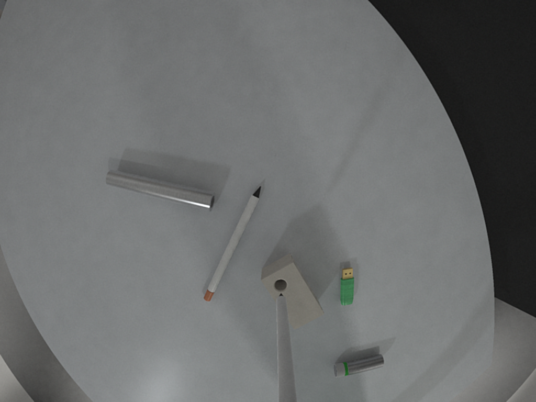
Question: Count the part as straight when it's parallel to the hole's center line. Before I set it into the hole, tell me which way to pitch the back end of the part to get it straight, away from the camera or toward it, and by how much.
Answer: Toward the camera by 3°
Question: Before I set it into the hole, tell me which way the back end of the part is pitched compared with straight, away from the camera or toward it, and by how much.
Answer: Away from the camera by 3°
